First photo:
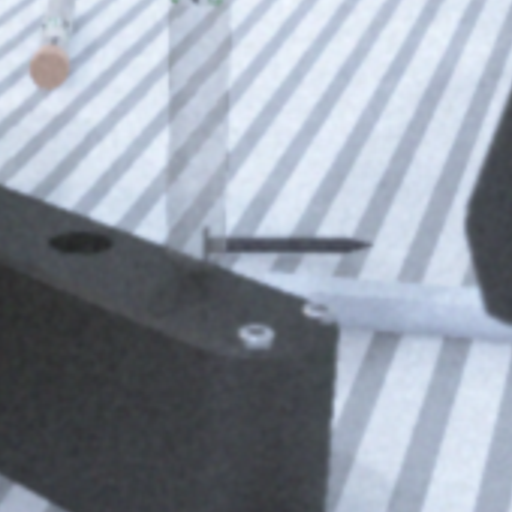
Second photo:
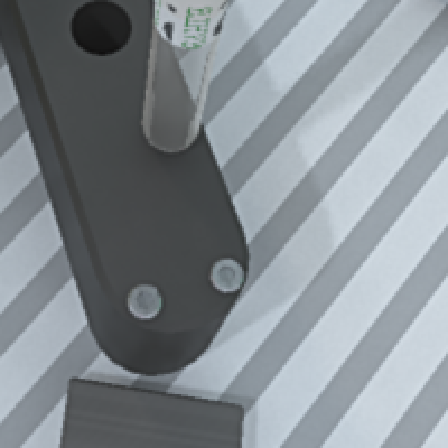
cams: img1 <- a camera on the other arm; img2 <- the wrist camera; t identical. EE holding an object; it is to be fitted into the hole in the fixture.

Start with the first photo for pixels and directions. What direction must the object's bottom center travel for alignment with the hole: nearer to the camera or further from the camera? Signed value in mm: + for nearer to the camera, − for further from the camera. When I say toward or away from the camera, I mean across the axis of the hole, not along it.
-11.6
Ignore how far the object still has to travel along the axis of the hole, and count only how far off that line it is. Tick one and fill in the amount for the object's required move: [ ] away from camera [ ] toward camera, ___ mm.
Away from camera, 11.6 mm
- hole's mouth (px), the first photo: x=80, y=243
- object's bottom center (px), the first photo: x=195, y=271
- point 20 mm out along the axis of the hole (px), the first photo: x=82, y=123
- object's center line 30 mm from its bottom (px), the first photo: x=198, y=82
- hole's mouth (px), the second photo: x=101, y=27
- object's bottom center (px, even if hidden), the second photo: x=169, y=132
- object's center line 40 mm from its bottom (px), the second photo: x=187, y=25
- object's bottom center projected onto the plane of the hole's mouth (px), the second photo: x=169, y=133
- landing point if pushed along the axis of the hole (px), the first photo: x=195, y=272
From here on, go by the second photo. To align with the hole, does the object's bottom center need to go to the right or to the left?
left
